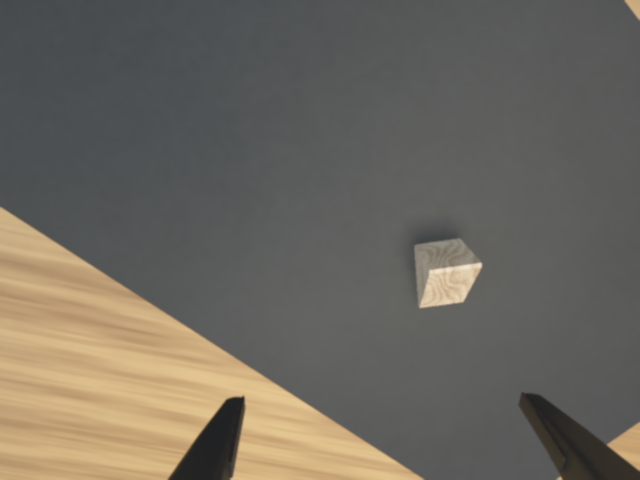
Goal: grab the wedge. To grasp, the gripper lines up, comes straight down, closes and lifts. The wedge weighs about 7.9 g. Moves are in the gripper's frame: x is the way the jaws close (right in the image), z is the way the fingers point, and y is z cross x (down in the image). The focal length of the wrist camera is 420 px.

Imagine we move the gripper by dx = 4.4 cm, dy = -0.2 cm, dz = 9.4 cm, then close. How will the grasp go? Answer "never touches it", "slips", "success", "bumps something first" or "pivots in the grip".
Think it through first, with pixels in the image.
Open fingertips: [362, 256] and [519, 255]
Their height above the table: 0.7 cm
Way in: clear.
The fingers overlap it by 2.1 cm from their tips.
Width at the pads: 2.3 cm
Once gripped, the pads press on it about 10° from head-on.
Weight: about 7.9 g
Center of mass: [443, 273], 0.8 cm horizontally from the middle of where it's gripped
The pads can hold that.
Answer: success

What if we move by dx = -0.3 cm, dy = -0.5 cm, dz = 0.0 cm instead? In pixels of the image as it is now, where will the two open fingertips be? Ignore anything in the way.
[232, 386] and [511, 383]

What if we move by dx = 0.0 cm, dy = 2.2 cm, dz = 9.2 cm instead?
[273, 301] and [426, 300]

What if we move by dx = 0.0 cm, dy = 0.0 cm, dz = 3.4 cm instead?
[258, 330] and [474, 328]

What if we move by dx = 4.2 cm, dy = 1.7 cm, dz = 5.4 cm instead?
[366, 335] and [549, 334]

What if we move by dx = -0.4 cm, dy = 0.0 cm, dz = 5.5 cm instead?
[253, 300] and [445, 299]

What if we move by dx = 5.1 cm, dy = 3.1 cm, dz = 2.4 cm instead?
[401, 418] and [610, 415]
